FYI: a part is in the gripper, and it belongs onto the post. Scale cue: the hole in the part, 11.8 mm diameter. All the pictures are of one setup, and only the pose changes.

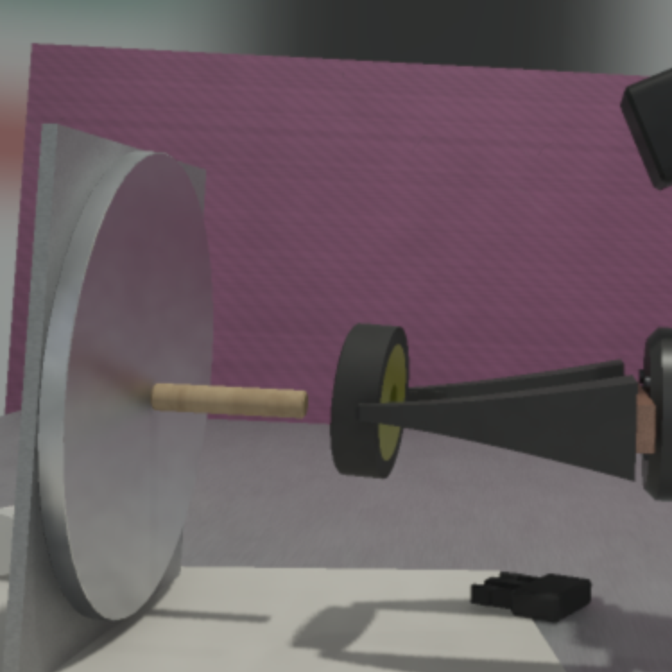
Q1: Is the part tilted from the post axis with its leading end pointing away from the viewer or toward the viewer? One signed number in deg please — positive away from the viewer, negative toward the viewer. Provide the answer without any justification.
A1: +4.5

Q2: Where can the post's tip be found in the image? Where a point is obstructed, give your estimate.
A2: (305, 404)

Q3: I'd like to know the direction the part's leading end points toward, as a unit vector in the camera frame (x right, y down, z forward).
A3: [-0.99, -0.07, 0.12]

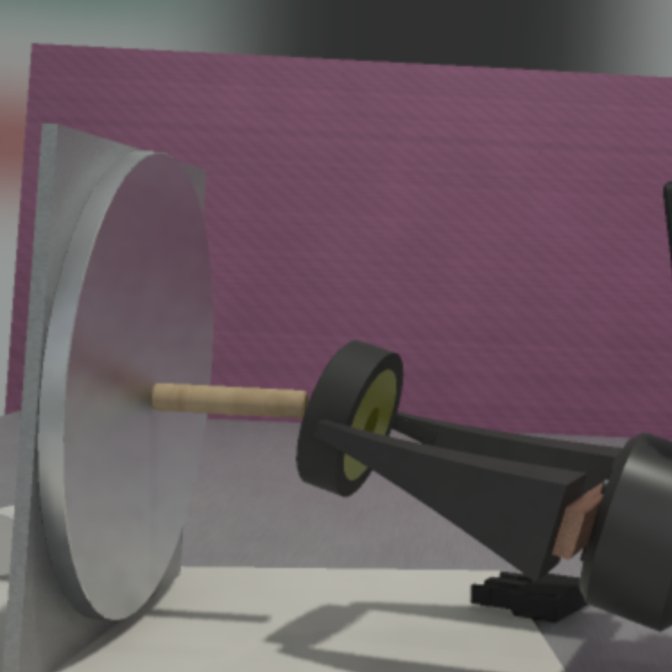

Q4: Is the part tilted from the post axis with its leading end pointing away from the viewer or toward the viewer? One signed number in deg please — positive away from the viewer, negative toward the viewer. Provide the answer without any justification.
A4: +10.1

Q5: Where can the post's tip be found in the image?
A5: (305, 404)

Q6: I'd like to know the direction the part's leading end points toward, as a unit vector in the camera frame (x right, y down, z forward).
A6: [-0.93, -0.28, 0.25]

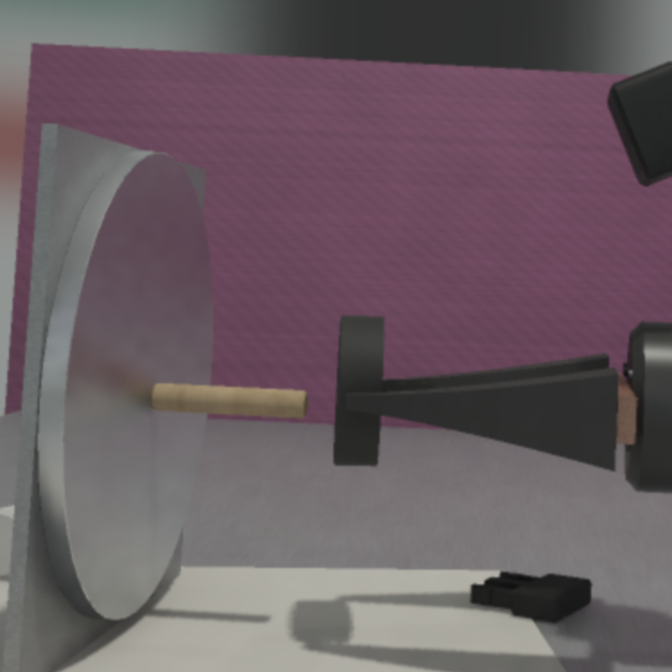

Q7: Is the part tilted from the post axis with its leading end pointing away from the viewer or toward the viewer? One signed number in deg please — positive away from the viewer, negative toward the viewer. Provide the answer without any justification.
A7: -9.2

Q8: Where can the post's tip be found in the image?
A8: (305, 404)

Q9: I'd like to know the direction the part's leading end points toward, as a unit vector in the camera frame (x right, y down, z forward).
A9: [-0.99, -0.05, -0.13]

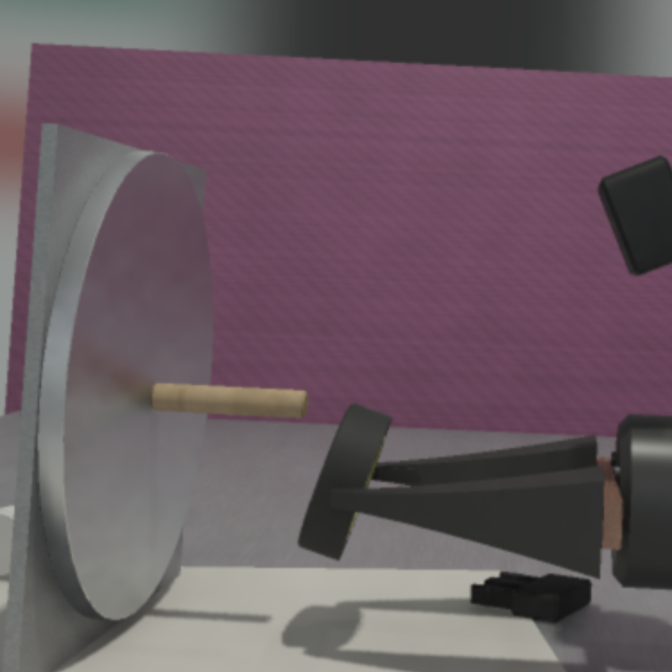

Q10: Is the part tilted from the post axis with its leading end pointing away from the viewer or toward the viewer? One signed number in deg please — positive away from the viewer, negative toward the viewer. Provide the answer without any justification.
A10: -5.8

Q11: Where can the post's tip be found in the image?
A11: (305, 404)

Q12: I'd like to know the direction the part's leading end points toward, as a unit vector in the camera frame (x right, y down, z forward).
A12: [-0.94, -0.34, -0.01]

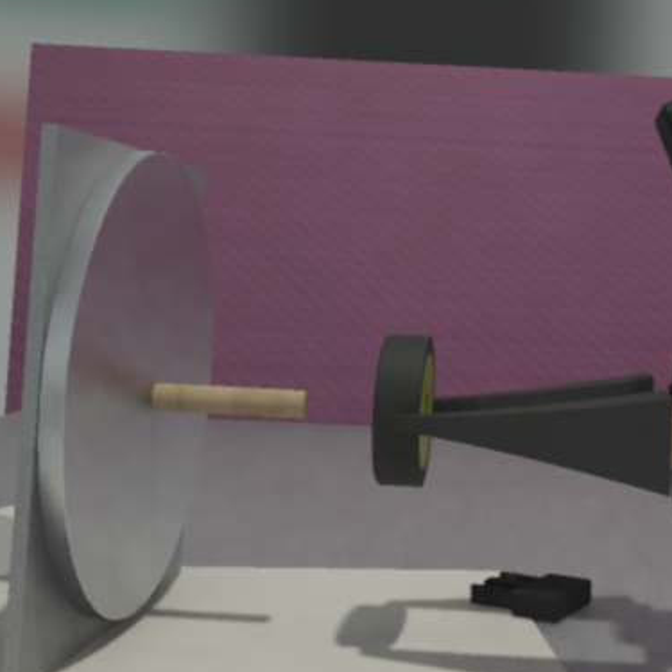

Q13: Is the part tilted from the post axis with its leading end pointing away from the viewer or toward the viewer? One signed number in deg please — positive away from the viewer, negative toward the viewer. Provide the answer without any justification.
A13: 0.0

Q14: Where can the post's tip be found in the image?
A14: (305, 404)

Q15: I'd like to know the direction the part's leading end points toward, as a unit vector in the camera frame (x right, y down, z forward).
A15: [-1.00, -0.05, 0.04]

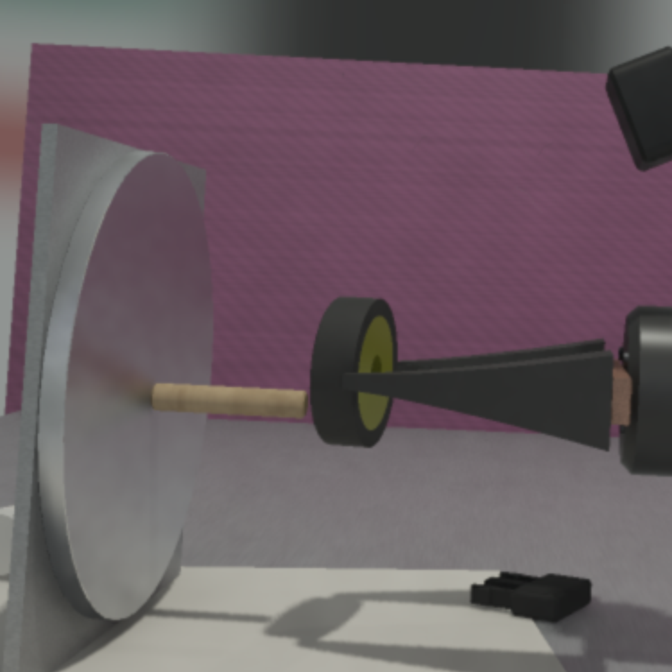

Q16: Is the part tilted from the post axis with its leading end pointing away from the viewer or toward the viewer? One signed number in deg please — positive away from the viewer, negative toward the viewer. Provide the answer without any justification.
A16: +9.2

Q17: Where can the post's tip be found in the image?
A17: (305, 404)

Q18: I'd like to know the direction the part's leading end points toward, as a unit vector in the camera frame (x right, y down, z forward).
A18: [-0.98, -0.04, 0.20]

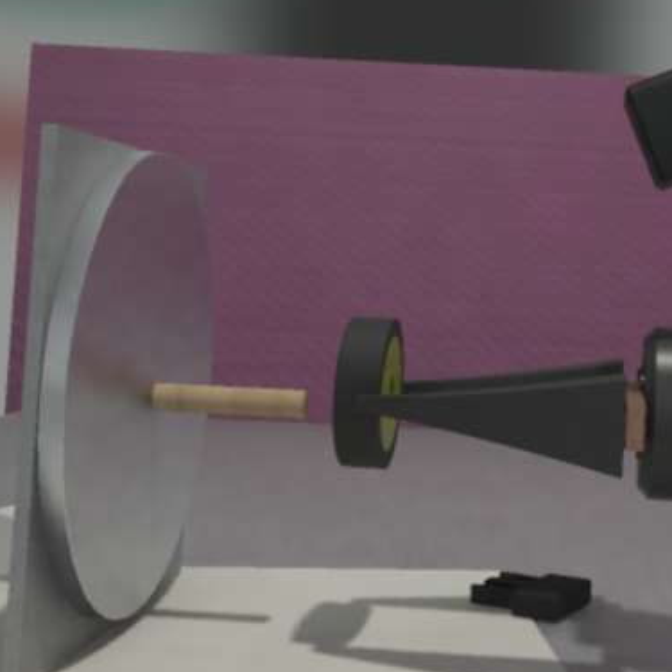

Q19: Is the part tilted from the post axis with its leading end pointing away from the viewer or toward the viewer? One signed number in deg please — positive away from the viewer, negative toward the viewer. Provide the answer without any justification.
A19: +1.9

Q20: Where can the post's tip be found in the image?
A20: (305, 404)

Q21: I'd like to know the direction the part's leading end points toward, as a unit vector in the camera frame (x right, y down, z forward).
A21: [-1.00, -0.05, 0.07]
